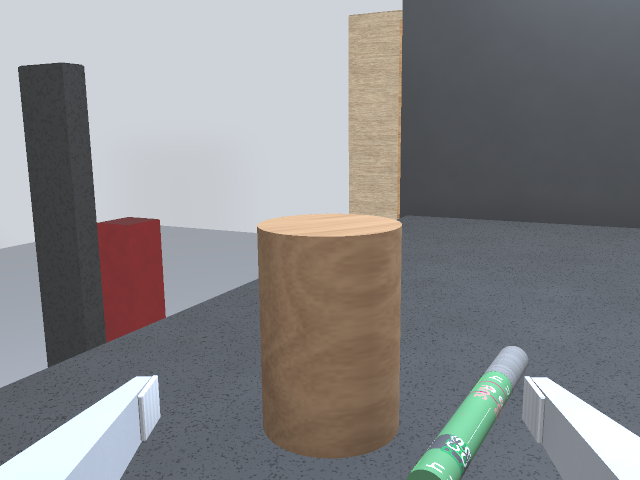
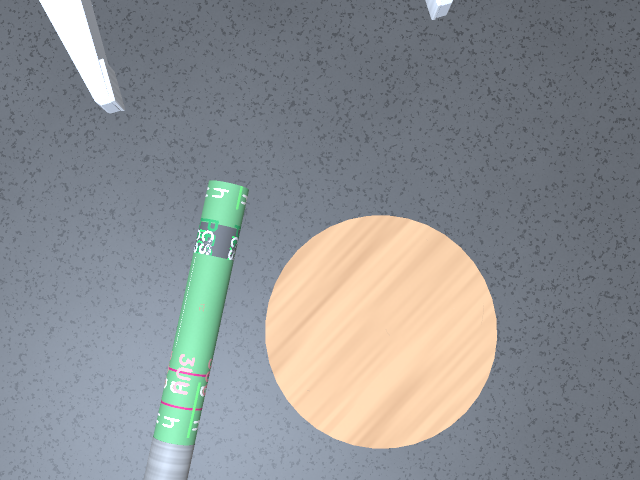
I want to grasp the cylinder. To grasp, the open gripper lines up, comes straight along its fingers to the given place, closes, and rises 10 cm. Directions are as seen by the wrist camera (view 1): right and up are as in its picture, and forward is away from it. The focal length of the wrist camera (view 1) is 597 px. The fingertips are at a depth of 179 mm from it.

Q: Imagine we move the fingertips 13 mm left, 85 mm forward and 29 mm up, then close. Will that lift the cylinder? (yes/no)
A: yes
